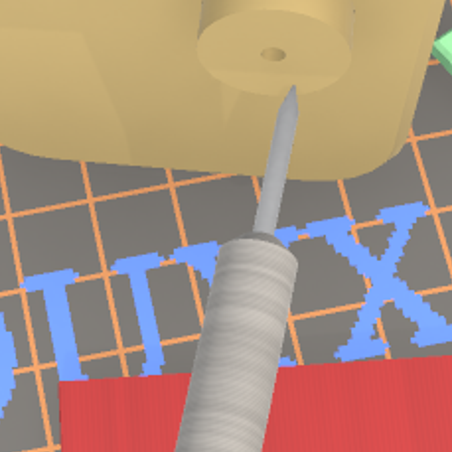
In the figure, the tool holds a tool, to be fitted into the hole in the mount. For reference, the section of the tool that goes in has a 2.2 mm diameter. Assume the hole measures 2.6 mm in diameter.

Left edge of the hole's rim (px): (260, 53)
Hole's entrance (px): (273, 54)
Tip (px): (294, 85)
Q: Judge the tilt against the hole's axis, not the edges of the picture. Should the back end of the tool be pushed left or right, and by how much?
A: Right, 6°
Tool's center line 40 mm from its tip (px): (223, 426)
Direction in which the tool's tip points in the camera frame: [0.21, -0.91, 0.36]
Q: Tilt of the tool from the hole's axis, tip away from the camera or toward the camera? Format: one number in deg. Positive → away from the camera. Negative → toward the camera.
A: 1
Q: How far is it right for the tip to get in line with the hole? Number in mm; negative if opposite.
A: -2
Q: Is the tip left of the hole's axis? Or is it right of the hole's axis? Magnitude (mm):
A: Right, 2 mm
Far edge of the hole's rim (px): (272, 61)
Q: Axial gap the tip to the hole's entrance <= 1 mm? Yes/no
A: Yes
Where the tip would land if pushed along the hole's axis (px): (294, 84)
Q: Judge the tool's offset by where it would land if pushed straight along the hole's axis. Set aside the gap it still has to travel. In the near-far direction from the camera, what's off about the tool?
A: It's too far from the camera.
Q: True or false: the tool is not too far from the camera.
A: False
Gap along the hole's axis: 0 mm
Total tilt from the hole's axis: 6°
